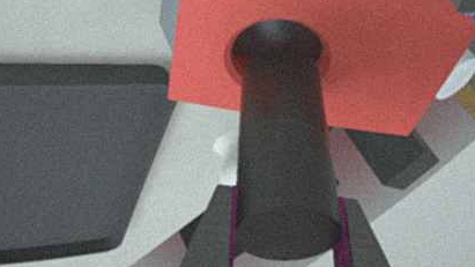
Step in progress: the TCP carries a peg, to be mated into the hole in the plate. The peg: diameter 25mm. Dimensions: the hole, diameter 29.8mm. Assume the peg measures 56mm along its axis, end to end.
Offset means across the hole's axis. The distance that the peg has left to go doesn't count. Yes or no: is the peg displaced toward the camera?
No

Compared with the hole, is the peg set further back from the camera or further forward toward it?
Further back

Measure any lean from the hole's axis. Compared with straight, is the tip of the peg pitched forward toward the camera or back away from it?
The tip is pitched back away from the camera.

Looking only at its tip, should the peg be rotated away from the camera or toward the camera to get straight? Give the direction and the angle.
Toward the camera, 5°

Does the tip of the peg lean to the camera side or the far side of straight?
It leans to the far side, by 5°.

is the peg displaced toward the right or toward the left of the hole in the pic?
toward the right

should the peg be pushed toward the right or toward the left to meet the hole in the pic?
toward the left

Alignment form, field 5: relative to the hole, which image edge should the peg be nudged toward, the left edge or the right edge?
Left edge
